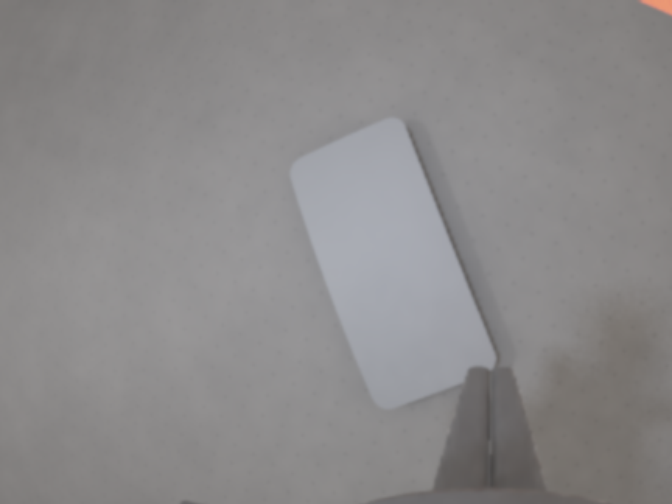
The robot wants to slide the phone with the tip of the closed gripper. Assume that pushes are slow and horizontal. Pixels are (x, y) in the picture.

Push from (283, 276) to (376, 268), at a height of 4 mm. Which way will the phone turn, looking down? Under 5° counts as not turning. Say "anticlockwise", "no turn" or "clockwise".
no turn
